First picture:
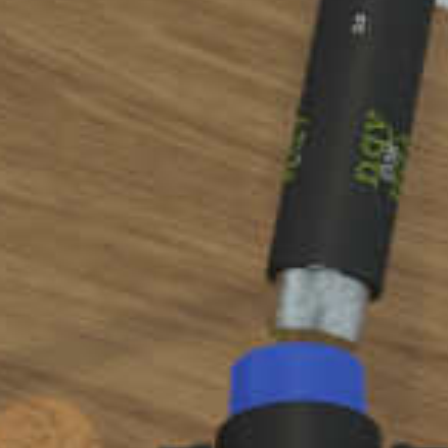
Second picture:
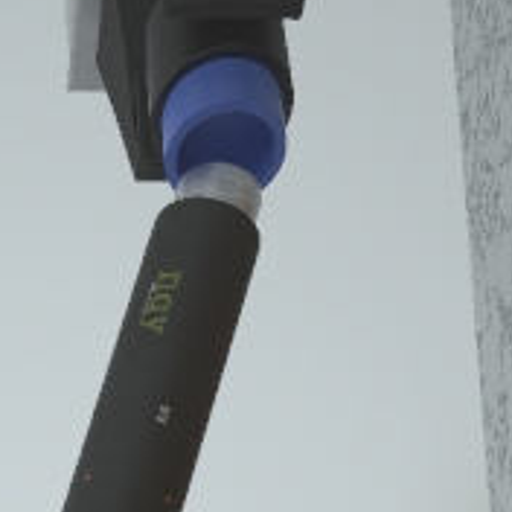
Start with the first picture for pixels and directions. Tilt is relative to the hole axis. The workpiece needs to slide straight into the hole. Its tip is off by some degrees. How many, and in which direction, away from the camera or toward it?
16 degrees, away from the camera.
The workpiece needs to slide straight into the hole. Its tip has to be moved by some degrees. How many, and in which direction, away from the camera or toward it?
16 degrees, toward the camera.
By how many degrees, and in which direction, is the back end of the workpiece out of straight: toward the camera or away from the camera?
16°, toward the camera
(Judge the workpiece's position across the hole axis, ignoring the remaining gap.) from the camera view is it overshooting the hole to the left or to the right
to the right
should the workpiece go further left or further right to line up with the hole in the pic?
further left
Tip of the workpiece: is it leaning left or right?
Left.
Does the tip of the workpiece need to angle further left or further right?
Further right
